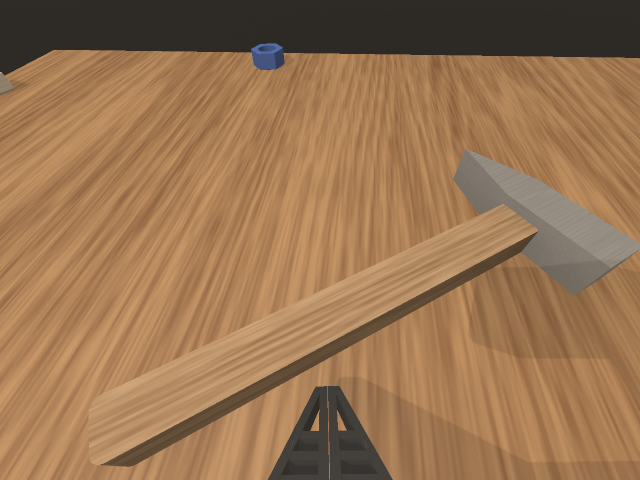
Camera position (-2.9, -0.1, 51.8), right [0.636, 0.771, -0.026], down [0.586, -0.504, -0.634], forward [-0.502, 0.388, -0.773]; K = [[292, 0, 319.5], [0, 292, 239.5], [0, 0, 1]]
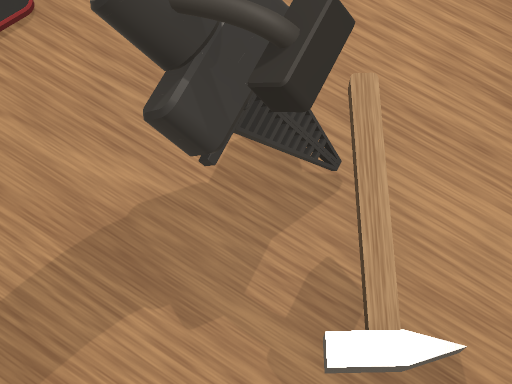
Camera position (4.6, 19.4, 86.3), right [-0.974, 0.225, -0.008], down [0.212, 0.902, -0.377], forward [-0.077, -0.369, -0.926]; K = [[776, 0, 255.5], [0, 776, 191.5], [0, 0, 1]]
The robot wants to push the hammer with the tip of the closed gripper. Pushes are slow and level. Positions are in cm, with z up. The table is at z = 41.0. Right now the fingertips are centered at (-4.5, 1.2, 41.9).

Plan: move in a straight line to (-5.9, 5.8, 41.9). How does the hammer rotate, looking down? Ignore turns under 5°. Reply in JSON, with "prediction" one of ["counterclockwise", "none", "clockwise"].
{"prediction": "clockwise"}
